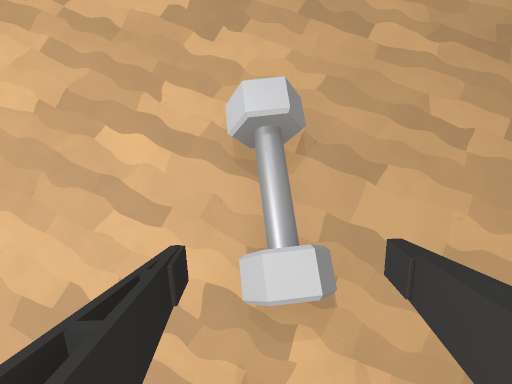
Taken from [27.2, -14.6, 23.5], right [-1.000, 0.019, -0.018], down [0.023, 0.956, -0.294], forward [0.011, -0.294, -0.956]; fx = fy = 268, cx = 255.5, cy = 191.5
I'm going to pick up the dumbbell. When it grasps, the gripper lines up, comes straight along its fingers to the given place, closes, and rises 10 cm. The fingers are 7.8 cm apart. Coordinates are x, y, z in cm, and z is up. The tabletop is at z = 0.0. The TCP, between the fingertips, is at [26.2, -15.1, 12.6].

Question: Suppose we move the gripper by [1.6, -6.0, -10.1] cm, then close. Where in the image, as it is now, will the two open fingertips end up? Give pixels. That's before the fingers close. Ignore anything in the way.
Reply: [203, 192] and [298, 189]

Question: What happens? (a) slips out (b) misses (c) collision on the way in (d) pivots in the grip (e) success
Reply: e

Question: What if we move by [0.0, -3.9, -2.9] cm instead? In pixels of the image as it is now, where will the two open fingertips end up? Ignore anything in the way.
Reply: [205, 191] and [349, 186]

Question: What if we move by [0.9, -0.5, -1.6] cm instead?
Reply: [178, 254] and [348, 249]

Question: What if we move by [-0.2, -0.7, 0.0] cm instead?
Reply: [193, 245] and [387, 239]
